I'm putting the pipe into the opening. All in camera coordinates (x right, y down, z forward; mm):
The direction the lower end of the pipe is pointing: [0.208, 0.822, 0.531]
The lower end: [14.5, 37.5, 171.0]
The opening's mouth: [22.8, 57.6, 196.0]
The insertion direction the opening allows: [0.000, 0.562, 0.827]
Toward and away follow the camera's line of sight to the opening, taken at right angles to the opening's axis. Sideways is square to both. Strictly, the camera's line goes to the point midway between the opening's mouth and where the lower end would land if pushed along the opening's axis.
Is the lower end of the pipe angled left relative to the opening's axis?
no
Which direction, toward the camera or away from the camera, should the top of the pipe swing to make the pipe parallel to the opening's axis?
toward
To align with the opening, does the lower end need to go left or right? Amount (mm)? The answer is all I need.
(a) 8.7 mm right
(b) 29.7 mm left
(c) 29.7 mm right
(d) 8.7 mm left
a
